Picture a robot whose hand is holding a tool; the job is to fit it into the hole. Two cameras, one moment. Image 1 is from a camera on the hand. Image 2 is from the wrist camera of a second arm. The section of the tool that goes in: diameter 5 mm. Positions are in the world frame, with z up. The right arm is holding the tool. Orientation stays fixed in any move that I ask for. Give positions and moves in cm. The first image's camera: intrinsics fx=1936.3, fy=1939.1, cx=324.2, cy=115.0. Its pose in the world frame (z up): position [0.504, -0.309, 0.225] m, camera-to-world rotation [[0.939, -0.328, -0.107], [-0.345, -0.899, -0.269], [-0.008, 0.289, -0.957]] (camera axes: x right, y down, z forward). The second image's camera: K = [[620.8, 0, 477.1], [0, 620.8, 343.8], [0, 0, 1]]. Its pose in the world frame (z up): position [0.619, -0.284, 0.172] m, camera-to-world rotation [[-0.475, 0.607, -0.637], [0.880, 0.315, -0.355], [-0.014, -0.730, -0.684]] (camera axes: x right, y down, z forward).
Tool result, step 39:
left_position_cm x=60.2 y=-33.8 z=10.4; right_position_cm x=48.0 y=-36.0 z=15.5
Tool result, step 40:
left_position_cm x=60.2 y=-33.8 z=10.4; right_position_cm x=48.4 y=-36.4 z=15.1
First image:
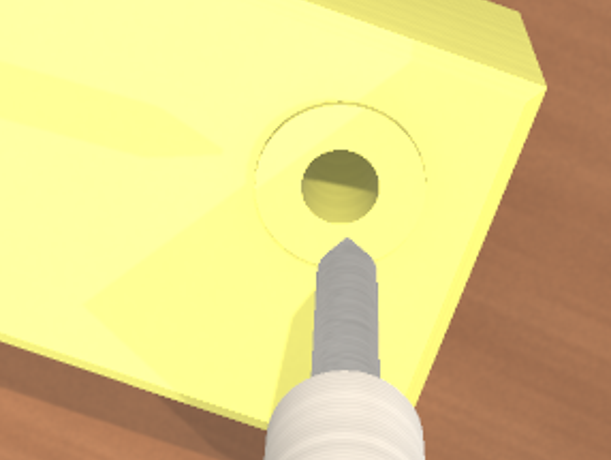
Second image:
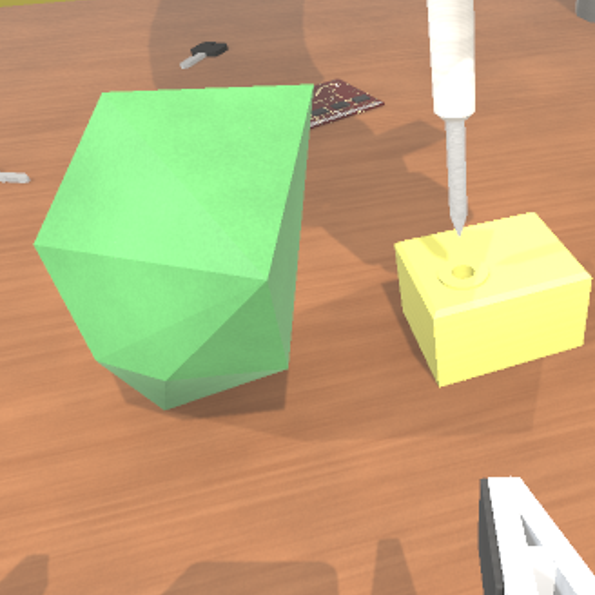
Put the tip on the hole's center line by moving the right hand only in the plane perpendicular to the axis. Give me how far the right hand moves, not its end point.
x=0.0 y=0.1 z=0.0

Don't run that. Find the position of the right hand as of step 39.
x=48.0 y=-36.0 z=15.5
